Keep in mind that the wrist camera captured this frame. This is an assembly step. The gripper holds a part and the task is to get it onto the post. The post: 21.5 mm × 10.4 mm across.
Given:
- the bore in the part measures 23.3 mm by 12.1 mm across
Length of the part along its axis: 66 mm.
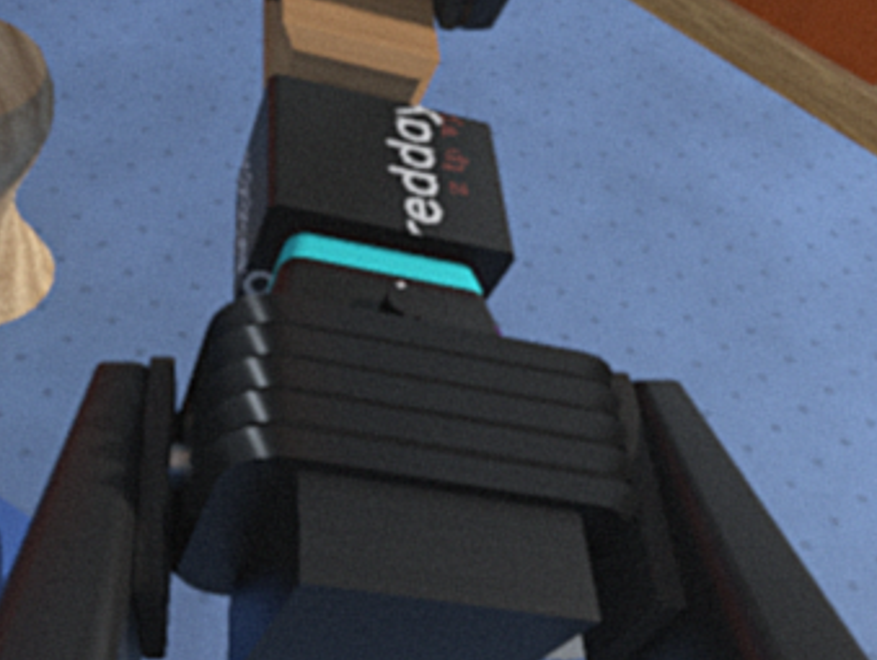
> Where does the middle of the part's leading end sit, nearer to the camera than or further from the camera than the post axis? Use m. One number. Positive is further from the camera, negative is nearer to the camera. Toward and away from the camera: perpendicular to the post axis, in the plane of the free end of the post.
-0.0004
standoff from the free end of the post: 0.0143 m
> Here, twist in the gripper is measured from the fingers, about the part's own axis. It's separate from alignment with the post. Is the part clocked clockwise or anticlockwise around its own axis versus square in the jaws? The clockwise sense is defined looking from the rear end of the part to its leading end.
clockwise
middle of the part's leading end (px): (359, 154)
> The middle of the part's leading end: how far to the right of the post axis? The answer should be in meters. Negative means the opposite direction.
0.0006
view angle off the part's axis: 39°
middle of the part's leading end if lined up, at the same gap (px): (355, 157)
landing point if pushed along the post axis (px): (354, 82)
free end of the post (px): (350, 85)
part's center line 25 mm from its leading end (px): (370, 305)
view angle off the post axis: 35°
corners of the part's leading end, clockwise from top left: (269, 69), (494, 122), (435, 226), (234, 184)
